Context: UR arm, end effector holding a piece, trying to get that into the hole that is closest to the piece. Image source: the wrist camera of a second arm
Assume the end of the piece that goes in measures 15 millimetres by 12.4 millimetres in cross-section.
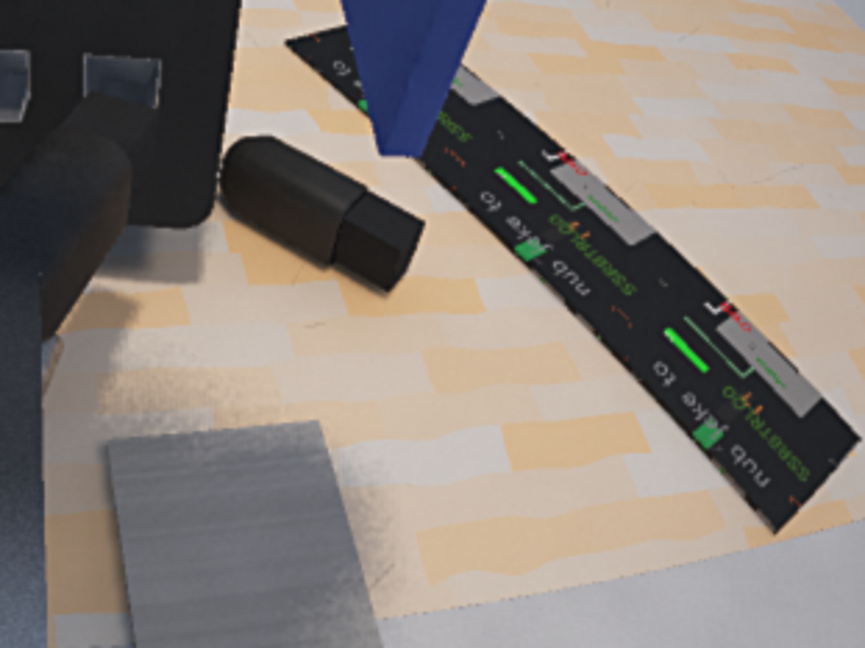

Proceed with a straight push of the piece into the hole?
Not yet. Swing the piece's tail end 18° right and 4° farther from the camera, pivoting on its leading end. Move the piece 1.1 mm left. Then guide it straight in.
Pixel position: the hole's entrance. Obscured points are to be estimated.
(120, 94)
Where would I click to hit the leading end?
(122, 135)
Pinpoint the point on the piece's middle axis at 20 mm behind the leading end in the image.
(74, 198)
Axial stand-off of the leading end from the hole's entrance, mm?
12.0 mm
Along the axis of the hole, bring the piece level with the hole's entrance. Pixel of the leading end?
(126, 95)
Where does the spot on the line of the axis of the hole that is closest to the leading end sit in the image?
(115, 134)
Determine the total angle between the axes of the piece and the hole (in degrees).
19
